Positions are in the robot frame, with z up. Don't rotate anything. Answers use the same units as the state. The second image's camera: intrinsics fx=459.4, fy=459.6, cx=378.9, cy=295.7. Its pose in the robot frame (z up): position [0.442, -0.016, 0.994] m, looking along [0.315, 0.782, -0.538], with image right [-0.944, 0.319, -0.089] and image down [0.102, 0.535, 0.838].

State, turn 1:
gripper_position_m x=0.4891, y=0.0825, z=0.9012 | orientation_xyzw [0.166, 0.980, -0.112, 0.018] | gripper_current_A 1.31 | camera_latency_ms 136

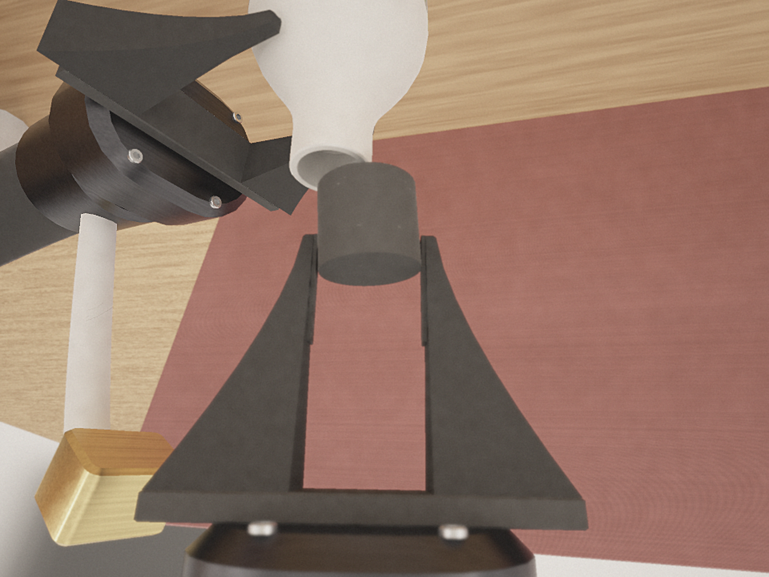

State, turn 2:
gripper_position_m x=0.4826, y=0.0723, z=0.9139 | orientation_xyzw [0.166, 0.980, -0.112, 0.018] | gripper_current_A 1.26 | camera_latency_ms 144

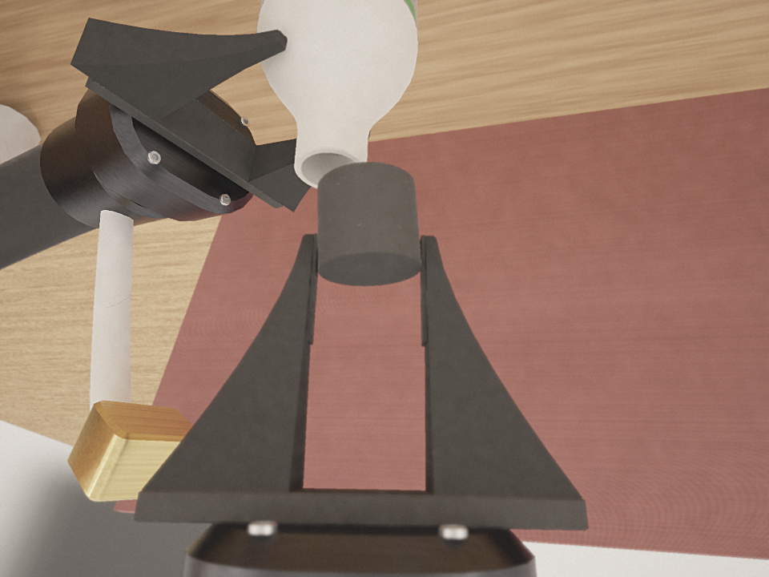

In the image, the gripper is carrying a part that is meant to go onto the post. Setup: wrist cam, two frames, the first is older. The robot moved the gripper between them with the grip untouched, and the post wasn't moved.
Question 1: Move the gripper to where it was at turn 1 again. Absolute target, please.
x=0.4891, y=0.0825, z=0.9012
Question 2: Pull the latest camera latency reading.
144 ms
